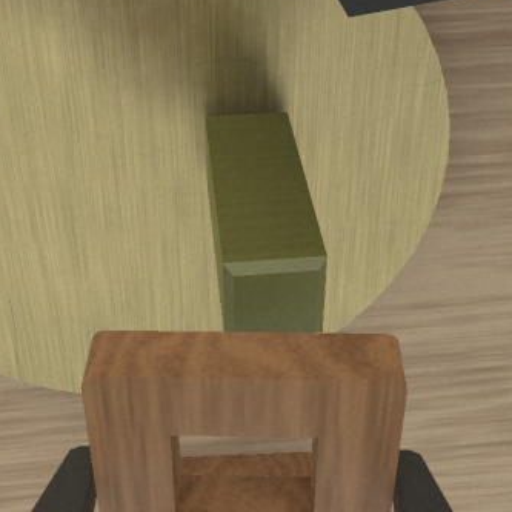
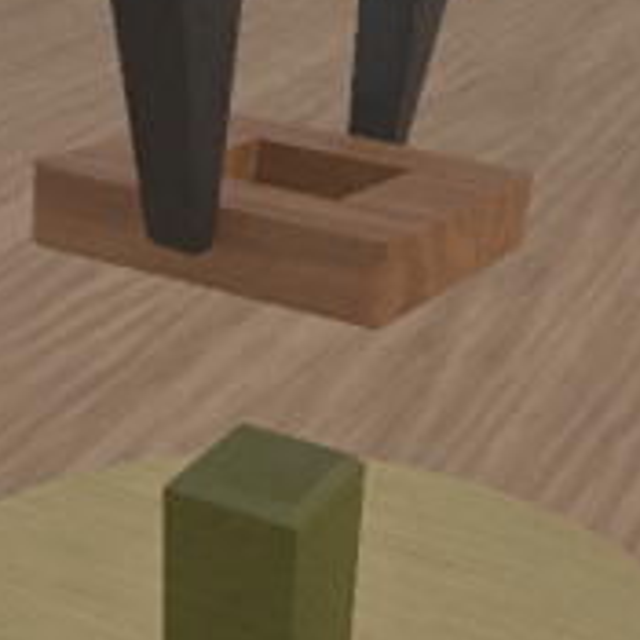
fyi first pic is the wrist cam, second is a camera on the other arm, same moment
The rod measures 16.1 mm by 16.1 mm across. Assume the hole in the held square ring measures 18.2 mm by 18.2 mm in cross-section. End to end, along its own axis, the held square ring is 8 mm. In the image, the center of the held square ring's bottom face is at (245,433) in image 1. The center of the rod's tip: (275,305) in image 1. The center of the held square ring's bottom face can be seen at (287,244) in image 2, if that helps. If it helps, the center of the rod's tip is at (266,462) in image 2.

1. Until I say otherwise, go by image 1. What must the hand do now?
Tilt the held square ring's back end 7° right, pivoting on its leading end. Shift the held square ring 7.1 mm right and 1.4 mm towards the camera. Then slide it straight on.
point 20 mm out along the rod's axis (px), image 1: (294,407)
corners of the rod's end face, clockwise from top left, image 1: (233,276), (318,270), (315,332), (234,339)
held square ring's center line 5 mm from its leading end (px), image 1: (244,464)
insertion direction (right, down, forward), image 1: [-0.11, -0.52, 0.85]
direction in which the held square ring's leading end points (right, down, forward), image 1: [0.01, -0.53, 0.85]
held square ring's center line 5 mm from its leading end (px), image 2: (291,195)
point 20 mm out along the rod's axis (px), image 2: (273,287)
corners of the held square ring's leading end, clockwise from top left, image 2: (23,242), (217,178), (526,245), (380,332)
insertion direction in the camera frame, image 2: [-0.02, 0.83, 0.55]
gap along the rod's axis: 21.8 mm
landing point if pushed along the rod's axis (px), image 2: (278,430)
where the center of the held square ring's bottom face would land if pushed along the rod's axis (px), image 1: (231,319)

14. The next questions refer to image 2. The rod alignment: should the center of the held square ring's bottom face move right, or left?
left

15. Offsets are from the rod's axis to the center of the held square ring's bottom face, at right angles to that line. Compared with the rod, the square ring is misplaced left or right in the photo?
Right

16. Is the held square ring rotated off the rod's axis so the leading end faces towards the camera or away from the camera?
towards

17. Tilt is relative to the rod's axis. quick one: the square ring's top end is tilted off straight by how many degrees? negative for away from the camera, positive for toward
-6°
